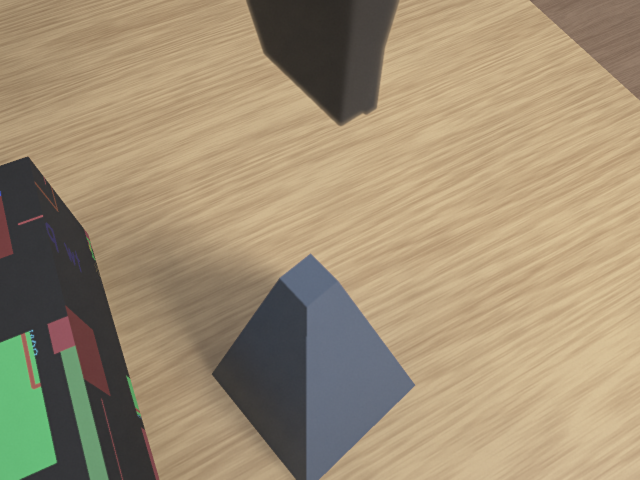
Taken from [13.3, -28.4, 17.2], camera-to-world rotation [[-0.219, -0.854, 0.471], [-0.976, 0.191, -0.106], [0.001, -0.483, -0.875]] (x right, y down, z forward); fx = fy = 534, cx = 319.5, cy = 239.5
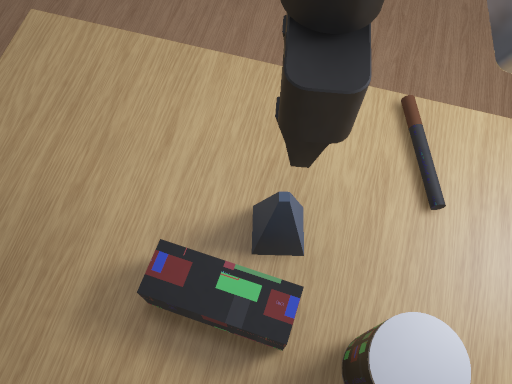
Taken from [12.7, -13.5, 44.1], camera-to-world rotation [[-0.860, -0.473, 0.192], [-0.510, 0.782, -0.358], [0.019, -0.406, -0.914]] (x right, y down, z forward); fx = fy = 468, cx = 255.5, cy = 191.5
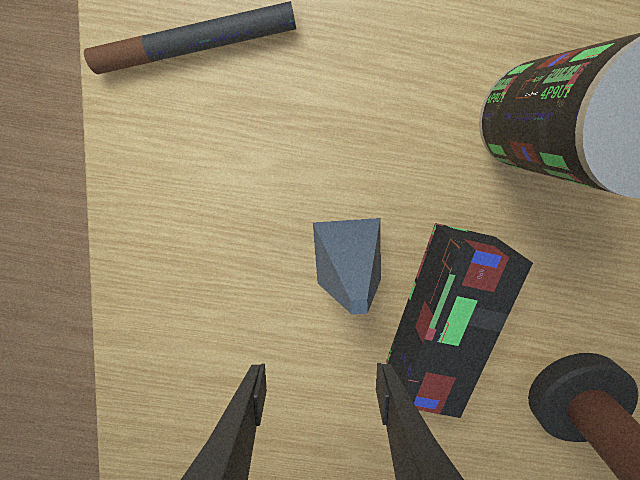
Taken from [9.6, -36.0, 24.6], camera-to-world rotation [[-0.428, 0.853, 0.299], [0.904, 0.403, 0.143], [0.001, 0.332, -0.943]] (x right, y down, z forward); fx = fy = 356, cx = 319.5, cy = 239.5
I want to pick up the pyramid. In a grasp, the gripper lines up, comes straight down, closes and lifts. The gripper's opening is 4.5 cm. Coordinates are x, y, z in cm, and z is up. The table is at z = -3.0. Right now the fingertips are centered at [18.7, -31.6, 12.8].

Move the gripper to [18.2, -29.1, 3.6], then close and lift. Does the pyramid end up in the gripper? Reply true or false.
true
